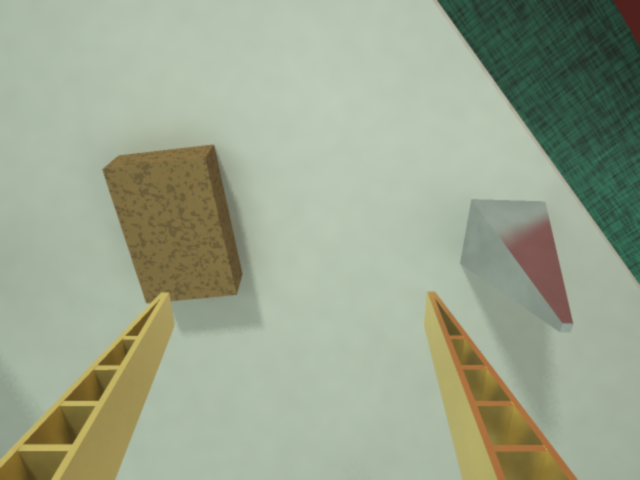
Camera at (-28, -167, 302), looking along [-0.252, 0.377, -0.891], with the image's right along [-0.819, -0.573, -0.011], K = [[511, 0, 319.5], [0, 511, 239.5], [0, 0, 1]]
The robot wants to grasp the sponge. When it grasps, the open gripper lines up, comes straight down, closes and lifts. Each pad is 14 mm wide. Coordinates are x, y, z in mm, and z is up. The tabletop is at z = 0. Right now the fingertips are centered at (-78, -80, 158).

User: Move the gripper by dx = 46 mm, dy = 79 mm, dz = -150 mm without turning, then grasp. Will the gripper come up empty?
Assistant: No.

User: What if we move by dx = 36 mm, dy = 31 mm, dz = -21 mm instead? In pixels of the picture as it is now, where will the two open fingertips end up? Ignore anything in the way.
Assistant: (66, 287) and (291, 287)

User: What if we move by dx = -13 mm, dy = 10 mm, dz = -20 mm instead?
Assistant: (203, 313) and (425, 312)

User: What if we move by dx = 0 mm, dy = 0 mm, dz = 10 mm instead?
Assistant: (163, 326) and (430, 326)

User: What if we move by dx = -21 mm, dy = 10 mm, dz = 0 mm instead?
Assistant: (210, 355) and (451, 355)

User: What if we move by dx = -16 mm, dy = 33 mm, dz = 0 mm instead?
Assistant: (168, 390) and (400, 390)

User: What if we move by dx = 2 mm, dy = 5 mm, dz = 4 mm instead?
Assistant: (157, 324) and (414, 324)

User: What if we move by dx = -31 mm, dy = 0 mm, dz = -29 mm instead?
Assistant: (258, 304) and (471, 303)

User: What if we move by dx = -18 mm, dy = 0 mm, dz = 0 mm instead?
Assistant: (218, 334) and (466, 334)
